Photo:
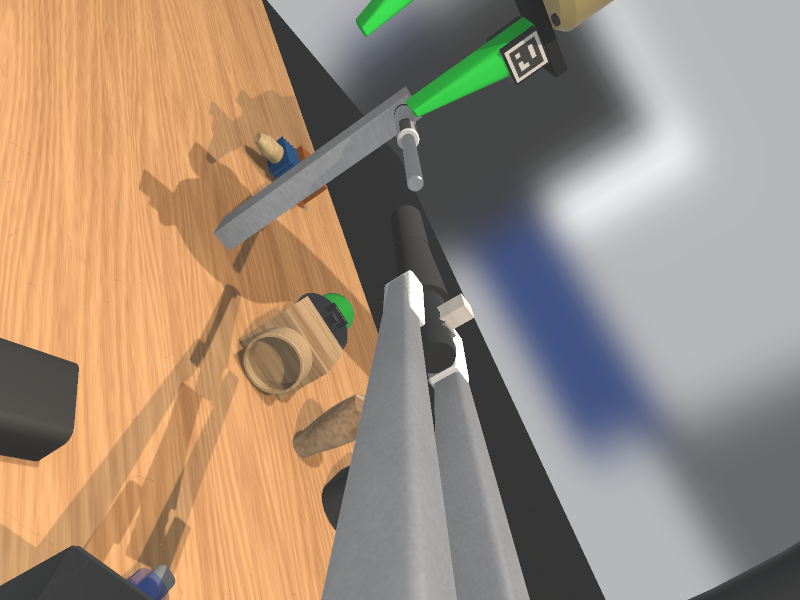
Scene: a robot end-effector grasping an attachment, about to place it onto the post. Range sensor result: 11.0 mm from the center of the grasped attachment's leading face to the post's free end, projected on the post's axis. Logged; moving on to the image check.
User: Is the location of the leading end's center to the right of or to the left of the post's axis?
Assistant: Left

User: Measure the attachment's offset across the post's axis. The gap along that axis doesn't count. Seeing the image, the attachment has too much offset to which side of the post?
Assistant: The left

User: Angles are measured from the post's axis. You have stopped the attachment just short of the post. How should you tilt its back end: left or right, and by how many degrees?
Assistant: Left, 3°

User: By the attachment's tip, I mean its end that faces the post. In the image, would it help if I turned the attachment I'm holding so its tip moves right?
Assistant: Yes

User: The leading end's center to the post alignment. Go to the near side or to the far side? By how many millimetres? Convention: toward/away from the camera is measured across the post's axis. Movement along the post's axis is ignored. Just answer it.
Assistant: 7.3 mm to the near side

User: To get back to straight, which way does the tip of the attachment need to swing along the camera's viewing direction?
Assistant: Away from the camera

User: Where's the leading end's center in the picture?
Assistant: (405, 218)

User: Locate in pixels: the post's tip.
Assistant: (415, 184)

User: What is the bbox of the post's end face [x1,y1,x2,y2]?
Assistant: [408, 177, 422, 190]

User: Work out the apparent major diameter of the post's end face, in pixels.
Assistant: 14

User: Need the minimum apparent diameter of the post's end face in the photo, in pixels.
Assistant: 13

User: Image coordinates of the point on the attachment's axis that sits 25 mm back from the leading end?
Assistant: (414, 259)

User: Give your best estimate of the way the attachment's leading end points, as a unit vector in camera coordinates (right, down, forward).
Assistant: [-0.09, -0.59, 0.80]

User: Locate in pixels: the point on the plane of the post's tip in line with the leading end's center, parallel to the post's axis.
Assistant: (404, 206)
